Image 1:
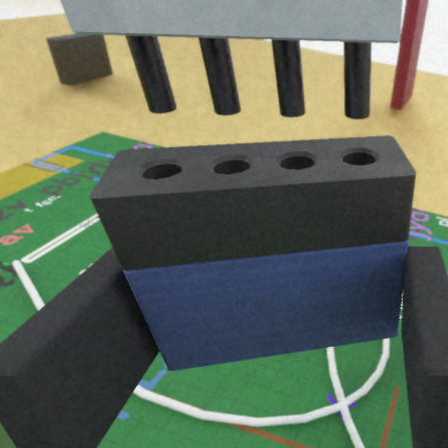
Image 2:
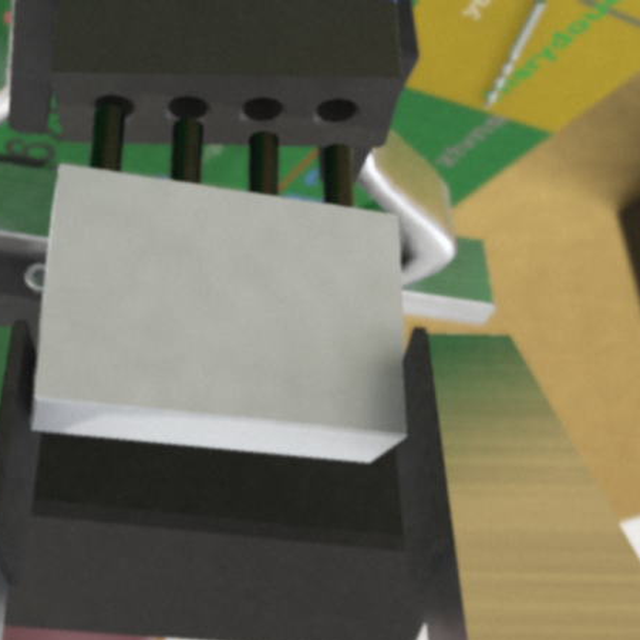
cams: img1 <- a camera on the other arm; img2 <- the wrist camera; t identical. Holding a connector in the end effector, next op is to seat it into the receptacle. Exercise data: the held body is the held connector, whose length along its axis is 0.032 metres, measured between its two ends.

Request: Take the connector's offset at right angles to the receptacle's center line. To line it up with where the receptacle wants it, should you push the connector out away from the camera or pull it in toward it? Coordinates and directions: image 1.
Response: Pull in

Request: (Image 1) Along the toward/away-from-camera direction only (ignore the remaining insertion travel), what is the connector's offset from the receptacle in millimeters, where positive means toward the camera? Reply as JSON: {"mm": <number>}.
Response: {"mm": -3.4}

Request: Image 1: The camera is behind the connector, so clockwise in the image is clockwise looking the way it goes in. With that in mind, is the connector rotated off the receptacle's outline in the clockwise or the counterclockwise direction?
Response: It's rotated off in the clockwise direction.

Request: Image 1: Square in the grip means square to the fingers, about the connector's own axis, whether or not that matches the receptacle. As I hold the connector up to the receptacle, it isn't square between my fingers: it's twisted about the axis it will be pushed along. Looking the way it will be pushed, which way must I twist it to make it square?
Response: Counterclockwise

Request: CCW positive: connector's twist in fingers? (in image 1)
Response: -13.1°

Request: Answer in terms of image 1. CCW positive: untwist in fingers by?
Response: +13.1°
